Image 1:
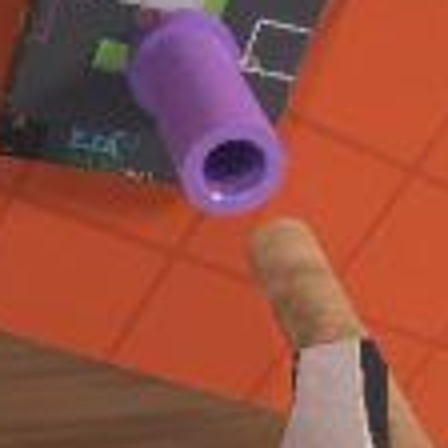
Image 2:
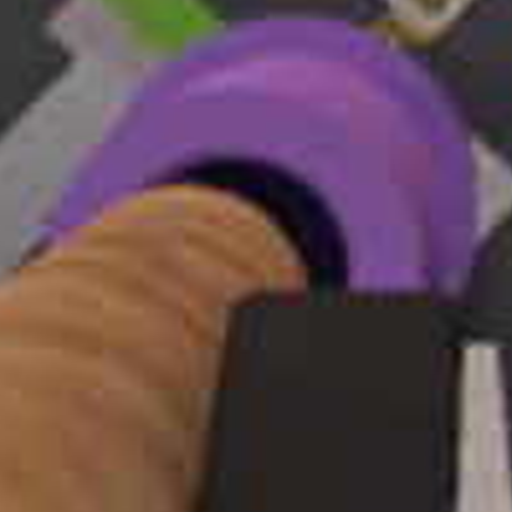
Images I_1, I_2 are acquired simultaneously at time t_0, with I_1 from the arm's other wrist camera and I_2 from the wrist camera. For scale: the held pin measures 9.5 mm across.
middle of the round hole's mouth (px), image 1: [234, 170]
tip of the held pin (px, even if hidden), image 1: [277, 243]
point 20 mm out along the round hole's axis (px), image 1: [271, 244]
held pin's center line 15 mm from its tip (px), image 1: [311, 309]
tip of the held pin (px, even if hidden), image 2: [183, 313]
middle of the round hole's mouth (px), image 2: [232, 276]
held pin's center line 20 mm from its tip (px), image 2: [117, 389]
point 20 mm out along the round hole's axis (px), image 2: [184, 333]
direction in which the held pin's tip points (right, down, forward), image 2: [0.00, -0.02, 1.00]
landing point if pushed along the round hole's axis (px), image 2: [232, 258]
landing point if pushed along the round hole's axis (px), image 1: [238, 167]
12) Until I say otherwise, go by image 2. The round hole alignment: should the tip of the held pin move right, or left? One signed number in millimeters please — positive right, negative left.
0.0
